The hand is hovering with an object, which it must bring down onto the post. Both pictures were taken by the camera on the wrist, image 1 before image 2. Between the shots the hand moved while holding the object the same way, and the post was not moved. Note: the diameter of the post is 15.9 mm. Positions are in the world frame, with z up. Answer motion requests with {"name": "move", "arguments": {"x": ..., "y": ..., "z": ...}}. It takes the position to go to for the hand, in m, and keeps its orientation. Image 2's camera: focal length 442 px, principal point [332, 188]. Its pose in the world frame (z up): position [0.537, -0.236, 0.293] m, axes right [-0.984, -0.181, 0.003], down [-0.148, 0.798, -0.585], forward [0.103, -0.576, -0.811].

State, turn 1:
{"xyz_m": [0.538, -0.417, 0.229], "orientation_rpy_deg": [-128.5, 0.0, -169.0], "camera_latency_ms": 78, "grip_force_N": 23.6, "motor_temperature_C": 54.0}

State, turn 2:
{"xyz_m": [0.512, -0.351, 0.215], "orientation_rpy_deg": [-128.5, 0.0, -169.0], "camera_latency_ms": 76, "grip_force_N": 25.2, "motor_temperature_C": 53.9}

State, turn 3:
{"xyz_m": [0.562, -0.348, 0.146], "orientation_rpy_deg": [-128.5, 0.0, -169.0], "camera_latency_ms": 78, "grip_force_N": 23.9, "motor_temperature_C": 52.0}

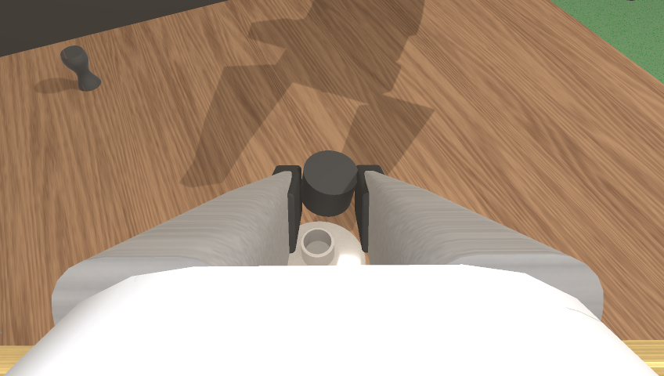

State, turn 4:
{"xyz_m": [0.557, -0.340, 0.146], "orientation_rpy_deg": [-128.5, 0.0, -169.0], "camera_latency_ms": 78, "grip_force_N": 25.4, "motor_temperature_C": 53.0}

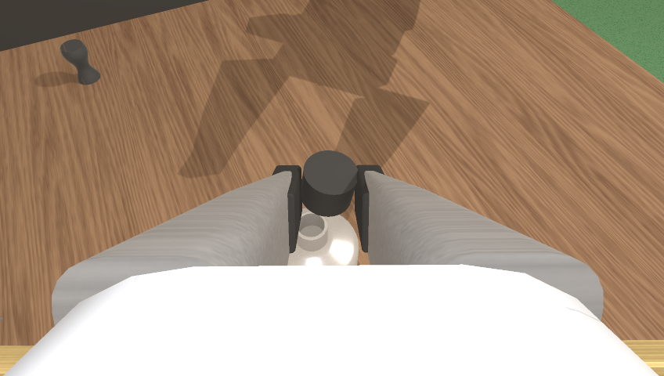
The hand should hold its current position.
{"name": "move", "arguments": {"x": 0.557, "y": -0.340, "z": 0.146}}
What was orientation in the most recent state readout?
[-128.5, 0.0, -169.0]
